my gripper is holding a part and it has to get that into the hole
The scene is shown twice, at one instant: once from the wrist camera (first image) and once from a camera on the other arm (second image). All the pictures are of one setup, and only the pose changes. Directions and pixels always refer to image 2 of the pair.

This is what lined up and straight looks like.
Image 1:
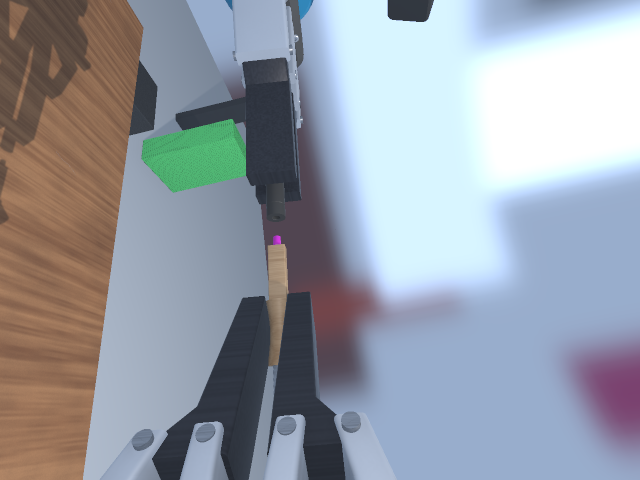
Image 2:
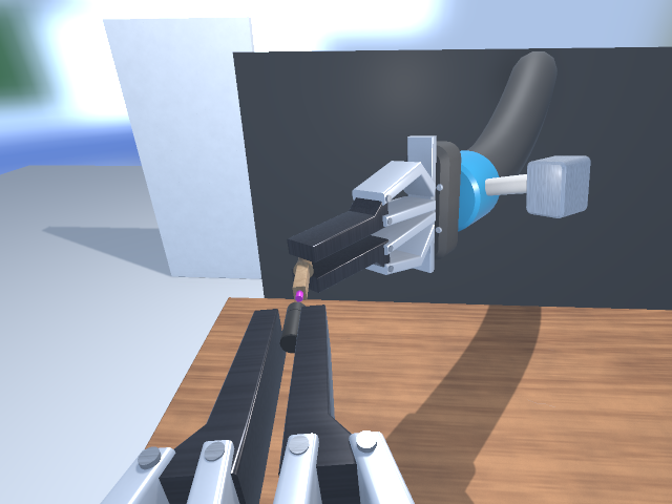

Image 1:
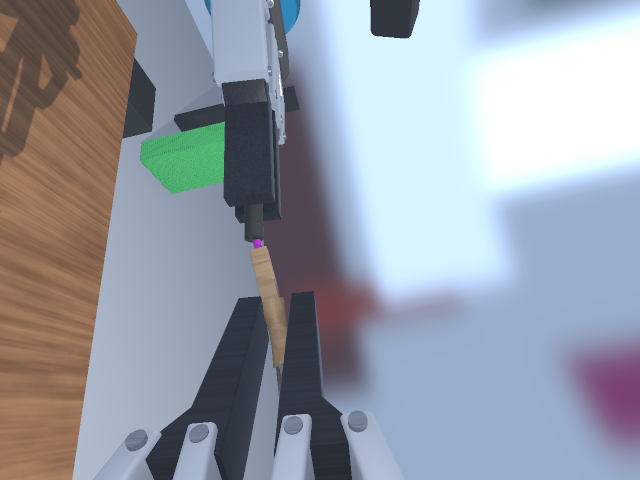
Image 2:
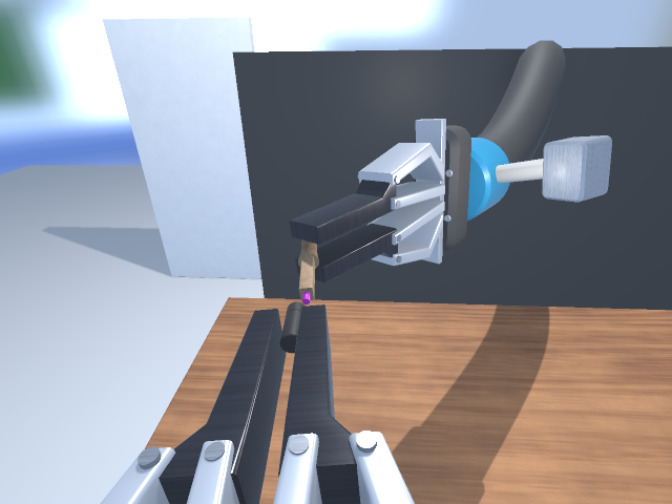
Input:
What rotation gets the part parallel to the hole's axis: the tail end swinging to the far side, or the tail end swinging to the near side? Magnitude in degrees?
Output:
Far side, 12 deg
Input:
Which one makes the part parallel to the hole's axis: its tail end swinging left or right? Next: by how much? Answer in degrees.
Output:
Right, 3 deg
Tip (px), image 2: (306, 301)
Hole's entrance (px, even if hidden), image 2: (297, 310)

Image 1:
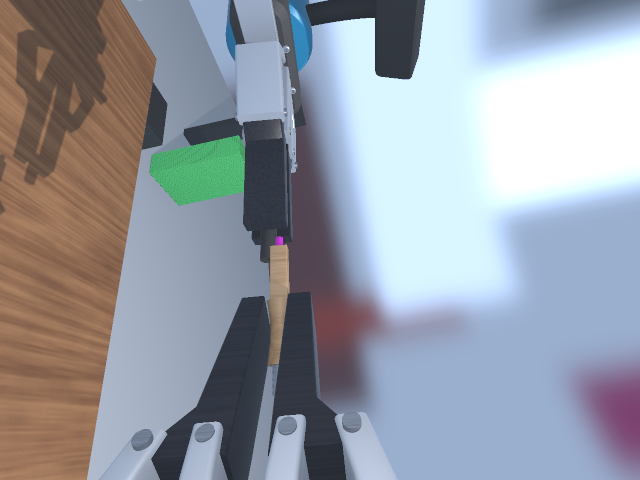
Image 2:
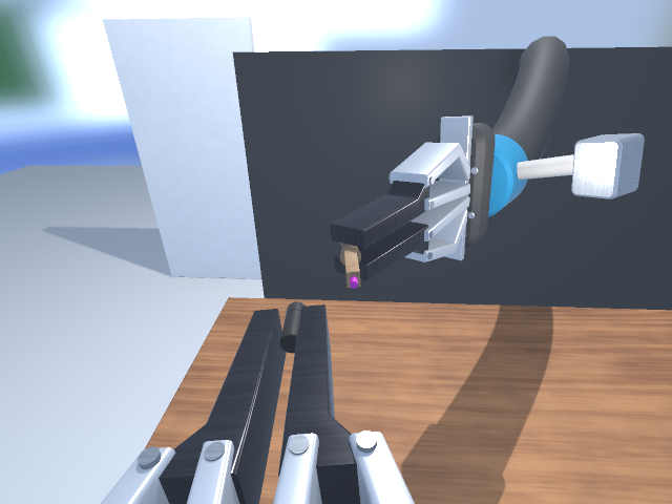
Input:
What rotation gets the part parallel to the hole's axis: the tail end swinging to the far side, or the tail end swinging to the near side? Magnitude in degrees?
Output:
0 deg
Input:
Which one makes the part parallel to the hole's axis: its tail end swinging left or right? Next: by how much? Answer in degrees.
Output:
0 deg
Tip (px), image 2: (354, 285)
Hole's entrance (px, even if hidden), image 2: (297, 310)

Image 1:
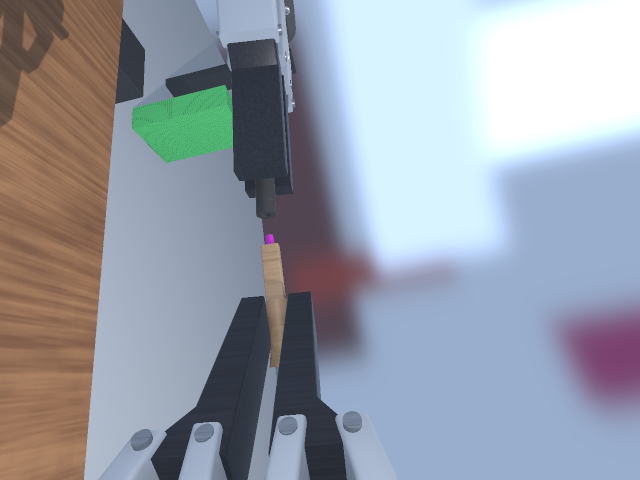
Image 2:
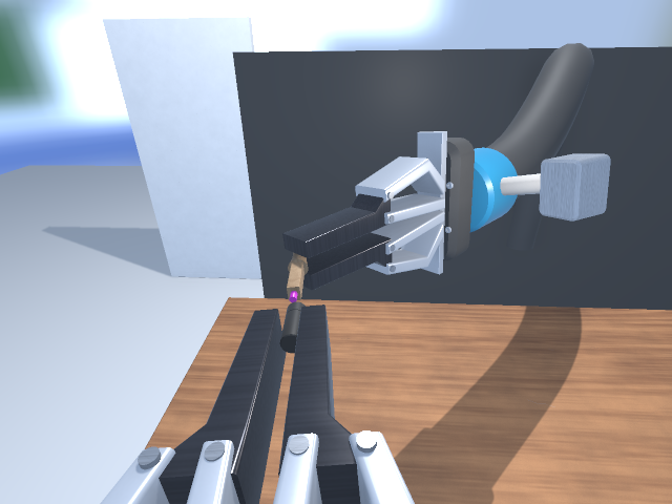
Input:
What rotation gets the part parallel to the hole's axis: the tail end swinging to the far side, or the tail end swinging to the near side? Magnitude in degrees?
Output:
Far side, 3 deg
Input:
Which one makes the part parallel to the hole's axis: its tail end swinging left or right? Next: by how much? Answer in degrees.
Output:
Right, 1 deg
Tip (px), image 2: (293, 299)
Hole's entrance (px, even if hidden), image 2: (297, 310)

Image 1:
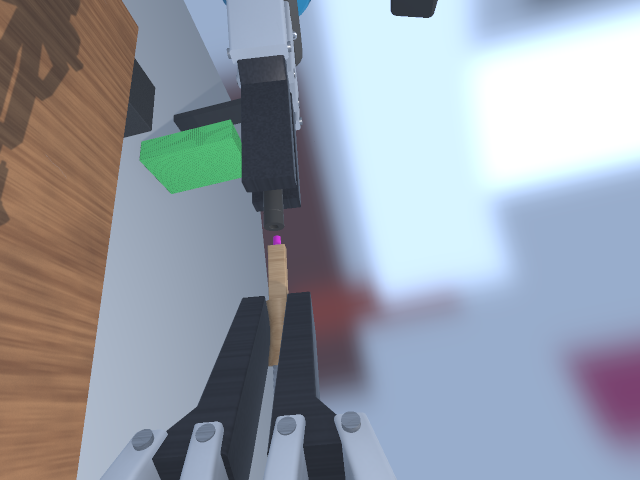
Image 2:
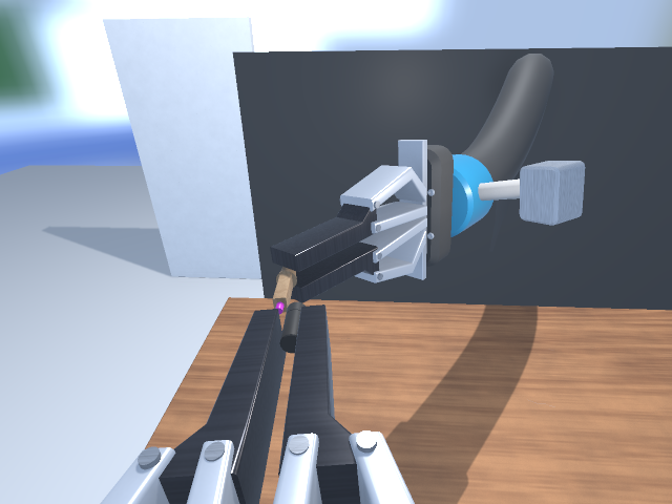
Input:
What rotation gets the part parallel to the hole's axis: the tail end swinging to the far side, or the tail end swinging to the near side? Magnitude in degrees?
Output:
0 deg
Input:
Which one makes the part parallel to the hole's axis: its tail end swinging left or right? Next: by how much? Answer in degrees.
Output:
0 deg
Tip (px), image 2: (278, 311)
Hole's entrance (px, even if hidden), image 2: (297, 310)
